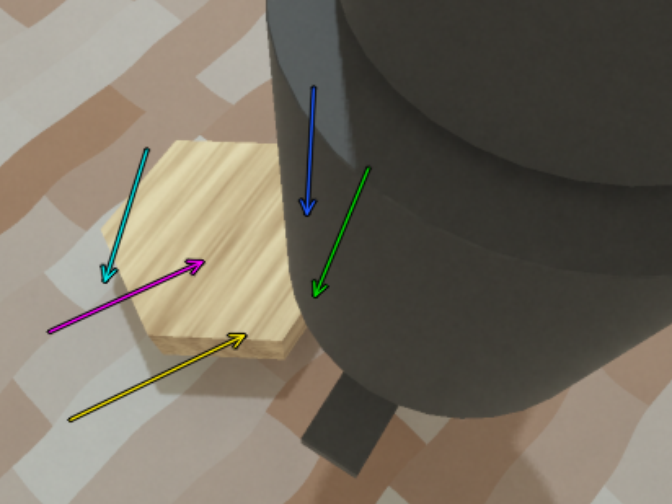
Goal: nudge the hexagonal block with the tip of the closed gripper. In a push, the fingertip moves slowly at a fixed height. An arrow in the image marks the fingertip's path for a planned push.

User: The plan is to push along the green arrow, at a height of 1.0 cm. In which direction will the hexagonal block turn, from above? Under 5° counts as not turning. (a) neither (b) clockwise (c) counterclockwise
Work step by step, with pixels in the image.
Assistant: The push goes from (368, 168) to (315, 295).
In the image, it goes mostly down.
The center of mass is at (229, 248).
The push's line passes right of the center of mass.
Pushing down, right of the center of mass, turns it clockwise.
Answer: b
